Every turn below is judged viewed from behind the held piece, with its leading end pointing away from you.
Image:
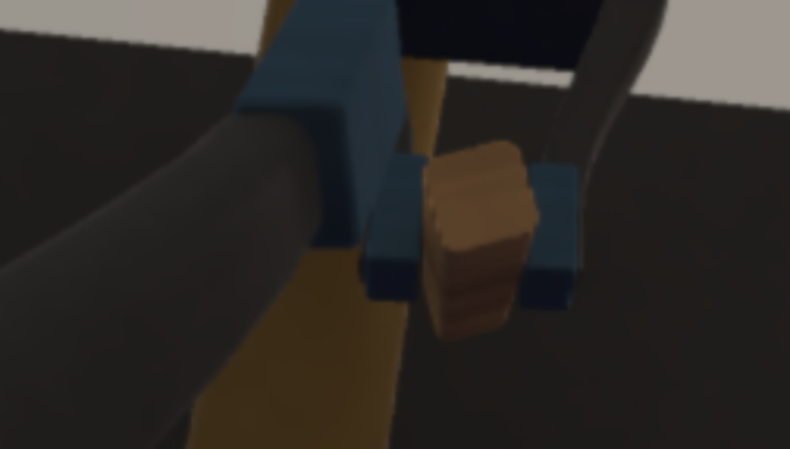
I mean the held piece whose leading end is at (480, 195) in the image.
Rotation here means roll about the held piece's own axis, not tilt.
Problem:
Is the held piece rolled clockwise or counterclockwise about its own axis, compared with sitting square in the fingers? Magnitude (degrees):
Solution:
Clockwise, 19°
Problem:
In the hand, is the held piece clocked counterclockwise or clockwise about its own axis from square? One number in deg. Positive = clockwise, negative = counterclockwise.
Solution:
19
